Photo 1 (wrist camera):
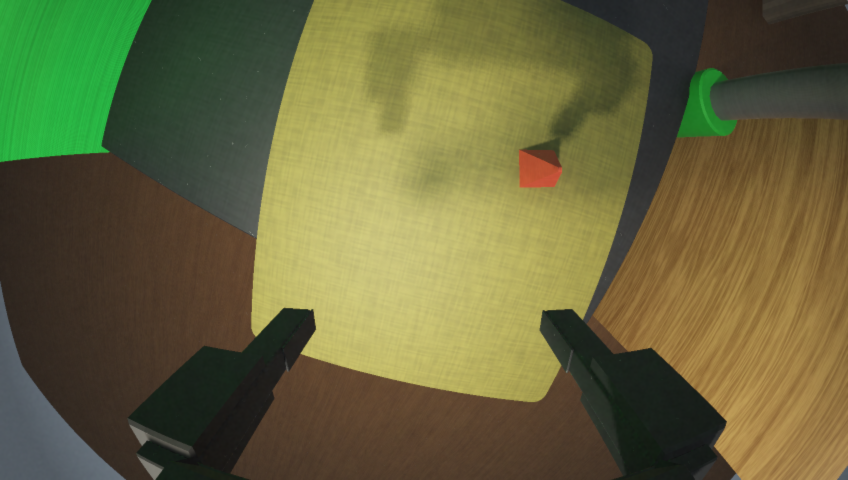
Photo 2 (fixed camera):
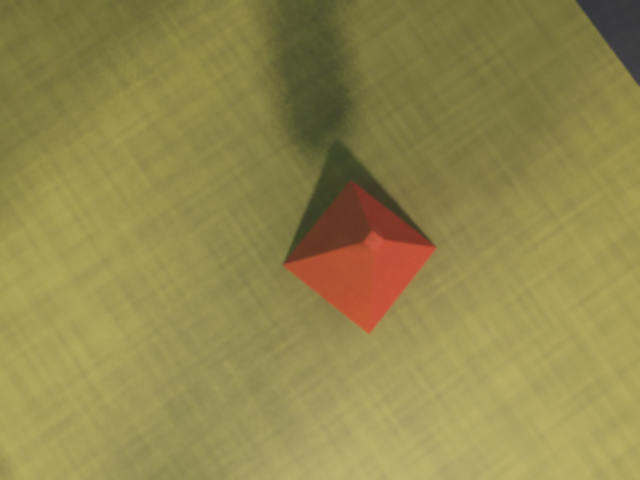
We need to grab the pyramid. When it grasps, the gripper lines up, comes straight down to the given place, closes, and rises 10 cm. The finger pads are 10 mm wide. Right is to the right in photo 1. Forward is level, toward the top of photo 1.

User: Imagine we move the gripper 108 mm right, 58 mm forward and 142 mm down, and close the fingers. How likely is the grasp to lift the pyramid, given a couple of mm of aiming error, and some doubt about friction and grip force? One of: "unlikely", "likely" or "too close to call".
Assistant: too close to call

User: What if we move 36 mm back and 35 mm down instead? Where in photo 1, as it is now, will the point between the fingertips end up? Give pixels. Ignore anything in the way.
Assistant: (427, 351)

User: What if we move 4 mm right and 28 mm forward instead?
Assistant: (438, 257)
